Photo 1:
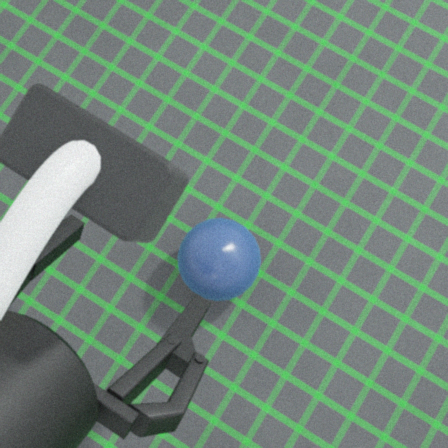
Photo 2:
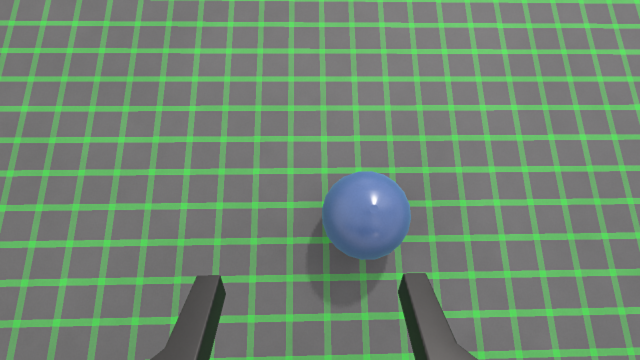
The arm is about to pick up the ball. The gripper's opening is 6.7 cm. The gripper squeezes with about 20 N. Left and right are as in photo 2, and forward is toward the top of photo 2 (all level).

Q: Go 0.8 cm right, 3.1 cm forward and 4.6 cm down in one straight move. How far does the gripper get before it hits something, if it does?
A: About 3.1 cm
